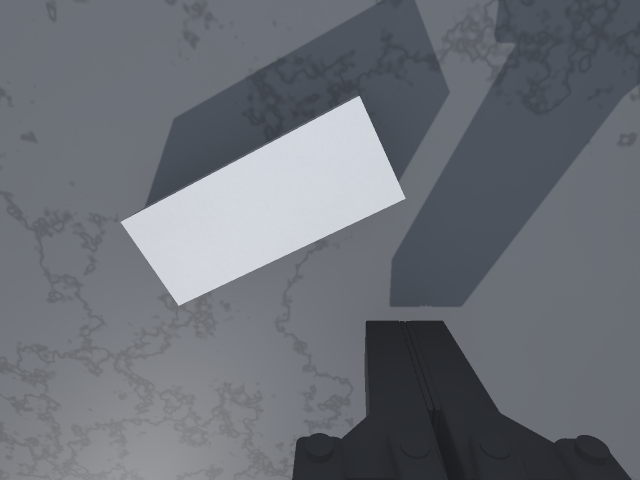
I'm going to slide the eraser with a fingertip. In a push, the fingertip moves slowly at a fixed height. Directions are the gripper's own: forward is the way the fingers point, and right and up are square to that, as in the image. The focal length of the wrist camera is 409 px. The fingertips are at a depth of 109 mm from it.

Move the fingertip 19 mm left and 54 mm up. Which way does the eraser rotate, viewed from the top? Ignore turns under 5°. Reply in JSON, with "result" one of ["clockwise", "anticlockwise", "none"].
{"result": "anticlockwise"}
